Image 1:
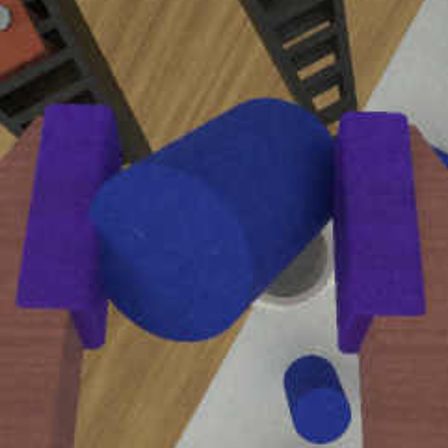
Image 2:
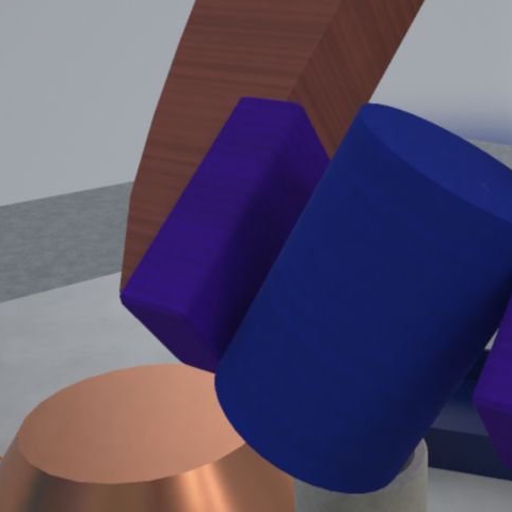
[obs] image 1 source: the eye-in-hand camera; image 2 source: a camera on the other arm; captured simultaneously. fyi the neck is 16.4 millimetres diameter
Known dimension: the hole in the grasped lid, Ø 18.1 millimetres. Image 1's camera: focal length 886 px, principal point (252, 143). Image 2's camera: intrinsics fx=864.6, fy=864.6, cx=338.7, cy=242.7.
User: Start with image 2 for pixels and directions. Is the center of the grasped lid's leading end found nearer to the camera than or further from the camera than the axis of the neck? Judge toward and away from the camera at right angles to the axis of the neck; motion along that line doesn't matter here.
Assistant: Nearer
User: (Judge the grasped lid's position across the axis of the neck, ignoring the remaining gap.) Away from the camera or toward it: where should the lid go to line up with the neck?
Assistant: Away from it
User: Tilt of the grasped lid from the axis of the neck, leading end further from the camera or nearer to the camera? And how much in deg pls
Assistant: Further, 1°
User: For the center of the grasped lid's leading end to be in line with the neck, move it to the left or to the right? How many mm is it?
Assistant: Right, 5 mm
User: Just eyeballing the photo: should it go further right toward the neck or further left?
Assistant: It should go further right.
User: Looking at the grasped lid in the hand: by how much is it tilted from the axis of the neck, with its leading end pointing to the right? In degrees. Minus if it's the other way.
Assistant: -30
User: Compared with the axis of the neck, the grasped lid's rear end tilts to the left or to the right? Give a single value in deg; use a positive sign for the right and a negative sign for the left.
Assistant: 30
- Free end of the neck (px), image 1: (284, 254)
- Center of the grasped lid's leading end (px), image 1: (274, 170)
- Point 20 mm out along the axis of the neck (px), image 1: (293, 282)
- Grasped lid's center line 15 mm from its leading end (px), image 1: (226, 208)
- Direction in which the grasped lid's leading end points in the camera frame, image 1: [0.42, -0.29, 0.86]
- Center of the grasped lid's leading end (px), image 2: (308, 416)
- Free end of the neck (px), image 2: (359, 448)
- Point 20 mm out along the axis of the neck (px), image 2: (356, 301)
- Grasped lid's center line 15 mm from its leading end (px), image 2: (381, 298)
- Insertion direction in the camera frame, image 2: [0.03, 0.92, 0.39]
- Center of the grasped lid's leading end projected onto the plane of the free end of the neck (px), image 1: (270, 162)
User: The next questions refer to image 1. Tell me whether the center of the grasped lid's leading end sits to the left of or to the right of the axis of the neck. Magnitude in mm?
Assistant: Left, 2 mm
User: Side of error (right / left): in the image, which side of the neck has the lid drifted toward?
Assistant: Left
